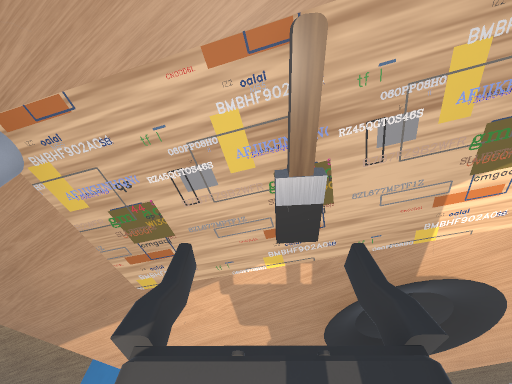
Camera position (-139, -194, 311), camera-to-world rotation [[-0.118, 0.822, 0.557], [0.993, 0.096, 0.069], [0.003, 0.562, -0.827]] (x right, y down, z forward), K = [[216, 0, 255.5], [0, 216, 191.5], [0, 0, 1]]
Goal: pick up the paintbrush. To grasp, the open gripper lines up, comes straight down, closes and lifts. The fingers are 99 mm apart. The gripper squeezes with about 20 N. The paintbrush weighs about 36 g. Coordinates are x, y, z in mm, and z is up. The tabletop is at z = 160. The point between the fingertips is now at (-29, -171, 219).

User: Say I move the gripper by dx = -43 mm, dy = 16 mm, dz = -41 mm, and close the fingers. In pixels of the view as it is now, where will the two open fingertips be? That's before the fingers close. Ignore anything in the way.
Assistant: (229, 169) and (370, 169)

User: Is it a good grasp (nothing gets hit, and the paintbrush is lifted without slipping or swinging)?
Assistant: No.

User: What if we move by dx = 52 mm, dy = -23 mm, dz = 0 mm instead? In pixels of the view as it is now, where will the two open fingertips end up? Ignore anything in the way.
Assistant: (167, 297) and (295, 297)

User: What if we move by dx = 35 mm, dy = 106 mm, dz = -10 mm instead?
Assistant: (332, 284) and (454, 284)

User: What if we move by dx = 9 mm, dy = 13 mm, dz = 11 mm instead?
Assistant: (211, 281) and (368, 281)
